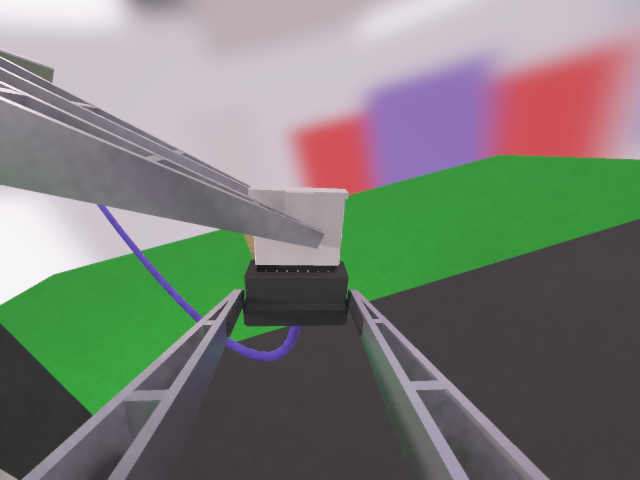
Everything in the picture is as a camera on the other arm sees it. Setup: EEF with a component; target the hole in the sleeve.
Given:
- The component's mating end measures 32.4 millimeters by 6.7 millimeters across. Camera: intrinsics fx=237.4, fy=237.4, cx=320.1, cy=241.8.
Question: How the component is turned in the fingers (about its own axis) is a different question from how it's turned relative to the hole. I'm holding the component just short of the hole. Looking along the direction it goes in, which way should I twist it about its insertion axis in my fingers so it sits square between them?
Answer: Counterclockwise
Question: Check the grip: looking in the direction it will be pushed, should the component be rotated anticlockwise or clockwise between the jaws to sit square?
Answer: It should be rotated anticlockwise between the jaws.
